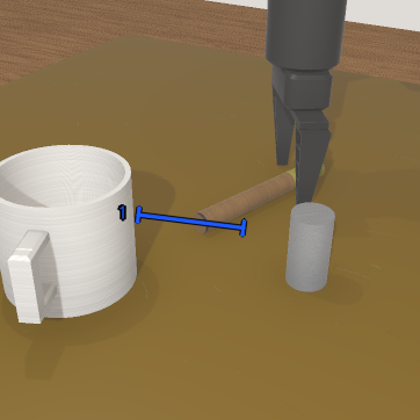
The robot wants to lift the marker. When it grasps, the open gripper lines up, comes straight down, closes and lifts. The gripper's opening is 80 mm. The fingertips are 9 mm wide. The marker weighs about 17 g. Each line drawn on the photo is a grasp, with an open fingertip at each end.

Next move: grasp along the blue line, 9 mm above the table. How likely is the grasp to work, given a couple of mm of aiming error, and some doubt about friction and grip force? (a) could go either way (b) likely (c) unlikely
c
